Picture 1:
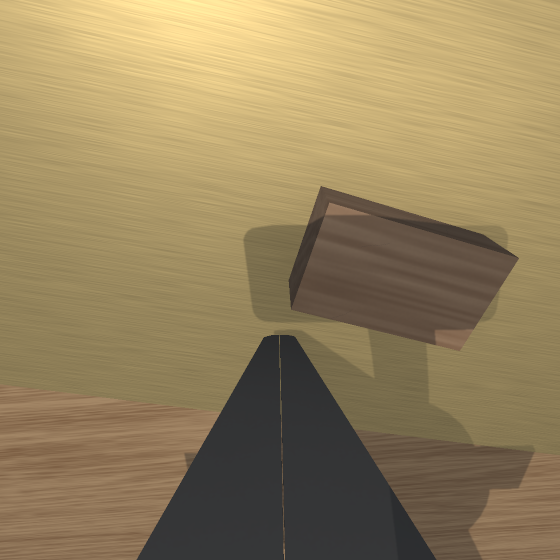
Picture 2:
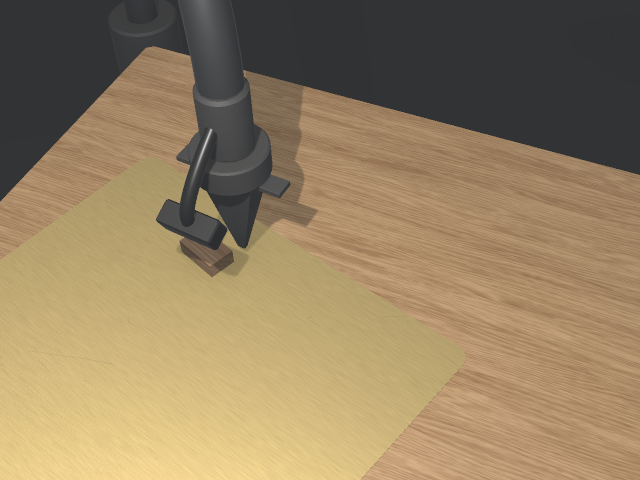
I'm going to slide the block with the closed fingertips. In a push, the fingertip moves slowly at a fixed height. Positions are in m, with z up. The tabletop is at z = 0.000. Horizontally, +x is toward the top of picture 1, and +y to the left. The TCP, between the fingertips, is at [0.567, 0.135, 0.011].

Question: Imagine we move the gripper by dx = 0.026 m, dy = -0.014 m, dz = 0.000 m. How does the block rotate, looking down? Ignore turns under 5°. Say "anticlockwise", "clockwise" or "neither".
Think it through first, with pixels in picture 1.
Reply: The push goes from [279, 340] to [333, 258].
In picture 1, it goes mostly up.
The center of mass is at [391, 270]. Projected to the push's height, it's at [394, 274].
The push's line passes left of the center of mass.
Pushing up, left of the center of mass, turns it clockwise.
Answer: clockwise
